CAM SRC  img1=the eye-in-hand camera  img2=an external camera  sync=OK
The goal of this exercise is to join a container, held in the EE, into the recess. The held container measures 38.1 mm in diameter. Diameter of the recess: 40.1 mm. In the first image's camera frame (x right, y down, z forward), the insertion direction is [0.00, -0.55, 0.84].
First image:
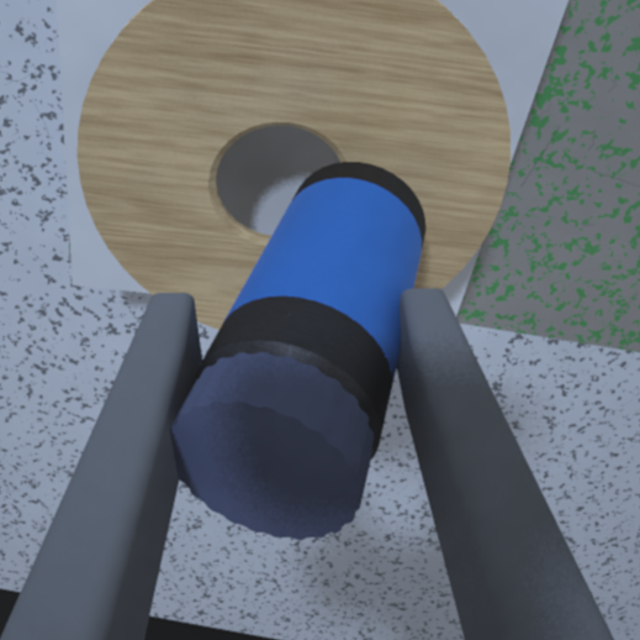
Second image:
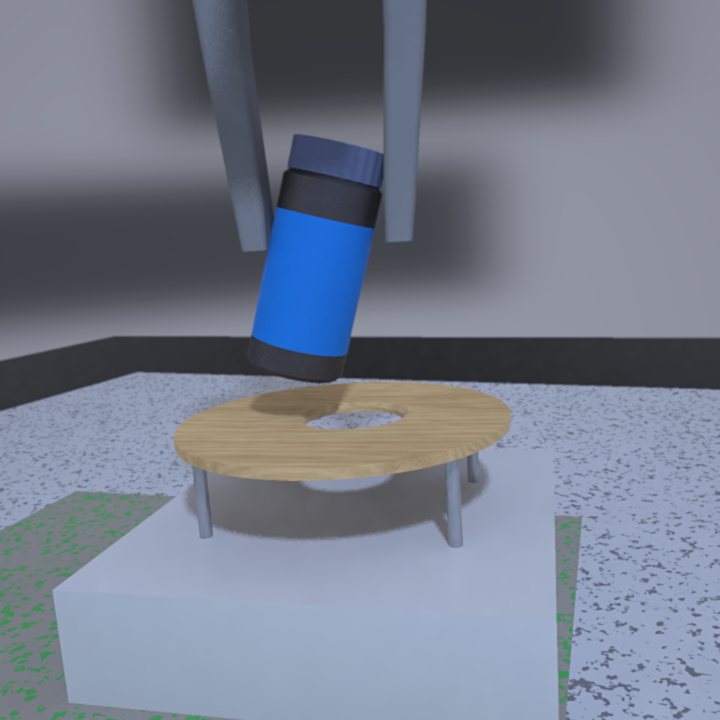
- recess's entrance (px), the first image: (280, 188)
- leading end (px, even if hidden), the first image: (358, 219)
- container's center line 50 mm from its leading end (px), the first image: (314, 335)
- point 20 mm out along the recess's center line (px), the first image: (279, 223)
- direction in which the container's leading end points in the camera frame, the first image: [0.29, -0.53, 0.80]
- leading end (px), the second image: (293, 370)
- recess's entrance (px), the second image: (353, 414)
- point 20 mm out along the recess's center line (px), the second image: (349, 364)
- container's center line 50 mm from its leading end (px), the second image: (320, 245)
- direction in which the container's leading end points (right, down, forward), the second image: [-0.22, 0.96, 0.19]
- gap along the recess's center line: 19 mm
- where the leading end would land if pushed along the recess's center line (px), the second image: (297, 417)
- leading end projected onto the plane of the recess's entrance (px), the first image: (352, 185)
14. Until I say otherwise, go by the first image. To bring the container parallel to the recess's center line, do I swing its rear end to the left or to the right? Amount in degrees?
right, 16°
